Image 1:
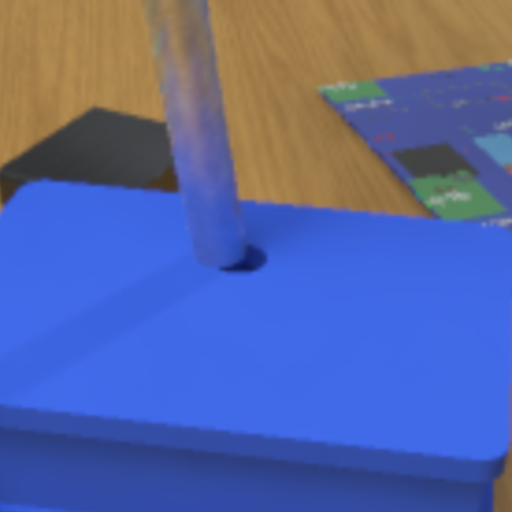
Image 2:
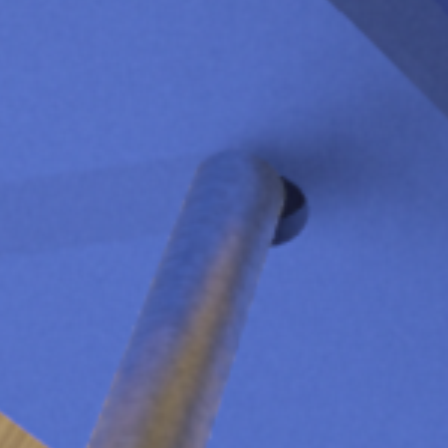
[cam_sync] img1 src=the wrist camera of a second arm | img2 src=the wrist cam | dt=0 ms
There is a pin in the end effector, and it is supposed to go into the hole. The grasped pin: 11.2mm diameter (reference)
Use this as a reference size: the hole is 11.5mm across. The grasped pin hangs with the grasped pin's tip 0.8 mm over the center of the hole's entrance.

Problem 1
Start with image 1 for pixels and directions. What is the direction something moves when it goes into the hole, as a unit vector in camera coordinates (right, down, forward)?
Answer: [-0.04, 0.78, 0.62]
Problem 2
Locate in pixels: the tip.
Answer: [220, 252]
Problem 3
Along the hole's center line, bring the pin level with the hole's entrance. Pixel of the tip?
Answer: [220, 255]
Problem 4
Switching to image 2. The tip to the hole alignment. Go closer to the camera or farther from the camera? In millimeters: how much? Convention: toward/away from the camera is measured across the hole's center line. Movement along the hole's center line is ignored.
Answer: 3.1 mm farther
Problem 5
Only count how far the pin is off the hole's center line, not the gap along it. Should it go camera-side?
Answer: No.
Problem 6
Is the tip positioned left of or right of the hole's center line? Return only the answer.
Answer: Left
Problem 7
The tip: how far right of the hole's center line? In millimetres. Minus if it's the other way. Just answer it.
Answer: -3.0
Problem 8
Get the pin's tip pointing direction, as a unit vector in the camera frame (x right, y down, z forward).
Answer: [0.29, -0.69, 0.66]
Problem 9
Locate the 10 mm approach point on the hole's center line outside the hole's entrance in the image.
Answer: [252, 264]
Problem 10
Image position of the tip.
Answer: [238, 190]
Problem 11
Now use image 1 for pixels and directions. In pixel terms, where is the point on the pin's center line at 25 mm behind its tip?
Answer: [201, 145]
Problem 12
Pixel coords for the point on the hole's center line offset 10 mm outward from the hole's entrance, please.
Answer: [238, 216]
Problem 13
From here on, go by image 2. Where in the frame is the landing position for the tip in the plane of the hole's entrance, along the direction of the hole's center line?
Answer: [238, 186]
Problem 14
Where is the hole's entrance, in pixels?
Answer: [260, 210]
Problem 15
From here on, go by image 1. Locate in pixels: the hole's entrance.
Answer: [240, 258]
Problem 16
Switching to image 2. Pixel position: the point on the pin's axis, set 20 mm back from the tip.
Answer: [200, 297]
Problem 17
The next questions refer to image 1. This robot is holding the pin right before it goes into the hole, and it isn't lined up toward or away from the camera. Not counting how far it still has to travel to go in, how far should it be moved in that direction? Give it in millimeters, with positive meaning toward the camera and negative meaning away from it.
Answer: +1.5 mm
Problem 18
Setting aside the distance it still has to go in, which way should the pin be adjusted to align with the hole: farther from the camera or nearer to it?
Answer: Nearer
